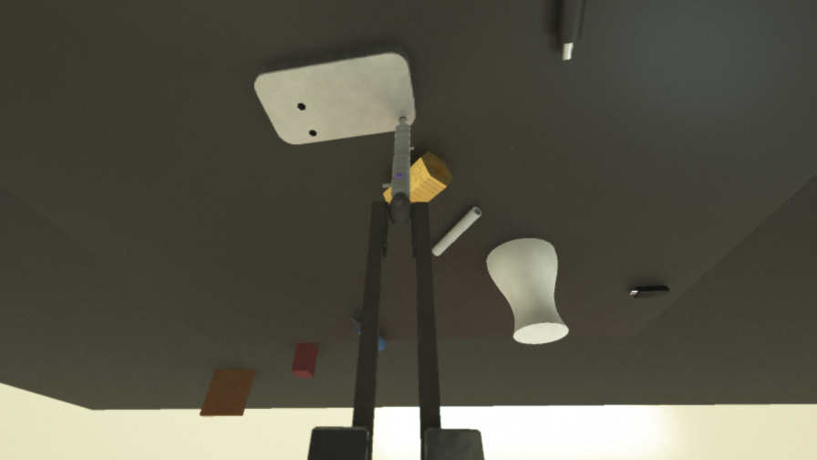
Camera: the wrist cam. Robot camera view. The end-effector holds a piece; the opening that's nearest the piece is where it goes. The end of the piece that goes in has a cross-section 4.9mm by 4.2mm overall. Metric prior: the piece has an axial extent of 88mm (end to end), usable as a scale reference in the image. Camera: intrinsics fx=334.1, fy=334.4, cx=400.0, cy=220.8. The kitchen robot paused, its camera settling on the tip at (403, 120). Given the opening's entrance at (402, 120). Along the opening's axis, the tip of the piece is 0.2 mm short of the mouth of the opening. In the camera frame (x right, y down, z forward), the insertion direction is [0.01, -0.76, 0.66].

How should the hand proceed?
It's lined up and straight, so guide it straight in.
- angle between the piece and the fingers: 1°
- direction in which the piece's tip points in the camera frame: [0.02, -0.76, 0.65]
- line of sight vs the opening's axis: 32°
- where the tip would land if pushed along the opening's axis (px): (403, 120)
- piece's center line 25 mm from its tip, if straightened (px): (402, 144)
